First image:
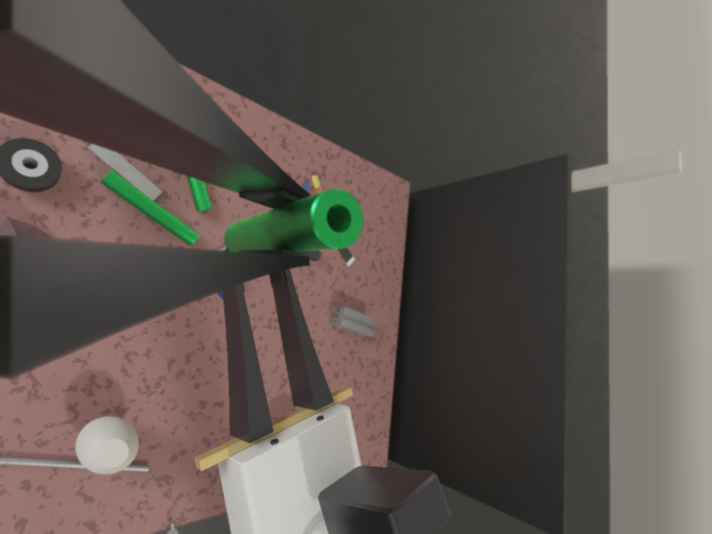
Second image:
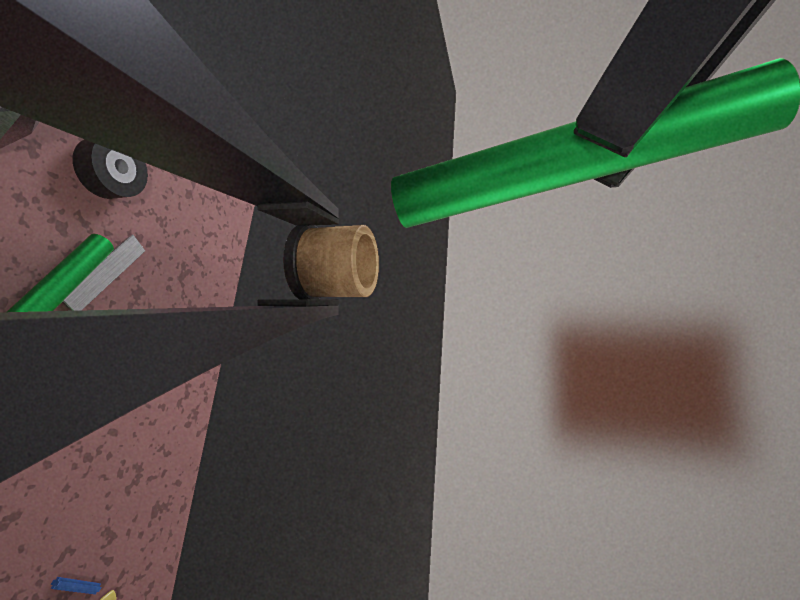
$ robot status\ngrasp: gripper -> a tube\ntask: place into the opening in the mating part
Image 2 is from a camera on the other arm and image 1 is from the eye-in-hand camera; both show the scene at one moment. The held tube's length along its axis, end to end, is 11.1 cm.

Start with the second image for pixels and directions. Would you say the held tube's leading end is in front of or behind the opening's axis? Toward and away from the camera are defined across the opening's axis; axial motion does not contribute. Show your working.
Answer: The second image: leading end at (400, 202), opening at (366, 261)
The first image: leading end at (241, 238), opening at (265, 243)
Let g be the gap along the axis, d the offset away from the second image's camera, and s the offset downward in the second image
s ≈ -20.1 mm
In the second image it looks 12.9 mm out along the axis: 0.93 g + 0.37 d + 0.03 s = 12.9
In the first image it looks -5.2 mm across the axis (down is positive): -1.0 d - 0.09 s = -5.2
Solving: g = 11.7 mm, d = 7.0 mm
Answer: behind
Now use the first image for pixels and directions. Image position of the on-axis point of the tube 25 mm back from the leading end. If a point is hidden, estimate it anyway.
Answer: (254, 235)
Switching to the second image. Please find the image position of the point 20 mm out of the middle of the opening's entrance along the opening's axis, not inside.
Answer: (420, 259)
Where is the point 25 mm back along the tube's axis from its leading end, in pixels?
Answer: (469, 183)
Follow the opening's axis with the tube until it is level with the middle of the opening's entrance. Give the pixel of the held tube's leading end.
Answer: (370, 205)
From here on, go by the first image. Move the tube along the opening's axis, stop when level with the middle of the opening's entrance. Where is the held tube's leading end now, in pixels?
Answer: (232, 240)
